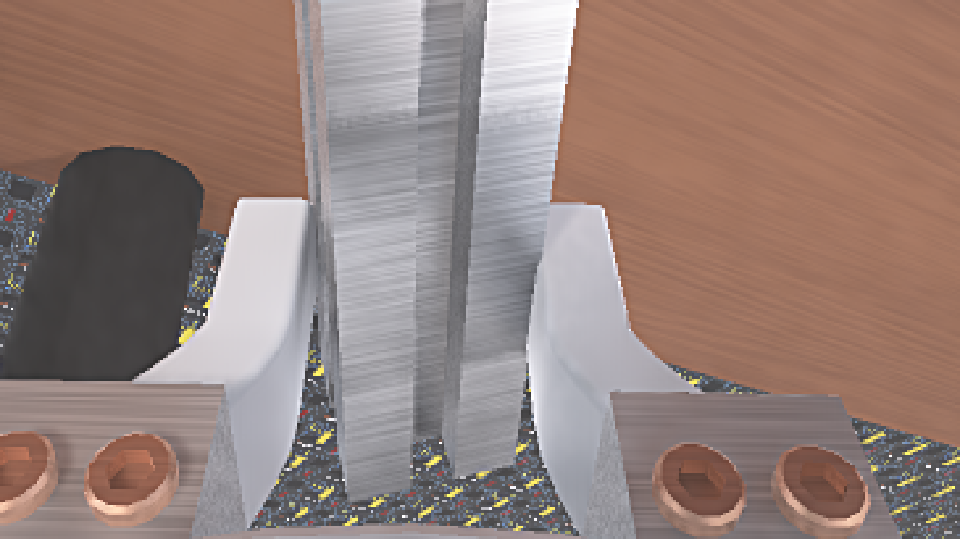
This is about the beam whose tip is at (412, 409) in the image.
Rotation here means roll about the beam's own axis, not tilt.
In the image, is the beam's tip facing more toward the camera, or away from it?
Away

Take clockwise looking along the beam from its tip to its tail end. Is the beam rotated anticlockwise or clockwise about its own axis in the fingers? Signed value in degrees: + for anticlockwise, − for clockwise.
-14.8

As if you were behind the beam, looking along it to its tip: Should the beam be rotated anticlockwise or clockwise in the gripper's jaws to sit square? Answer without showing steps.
Clockwise

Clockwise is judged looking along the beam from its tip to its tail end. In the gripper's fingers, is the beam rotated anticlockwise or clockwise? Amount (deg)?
14.8 deg clockwise
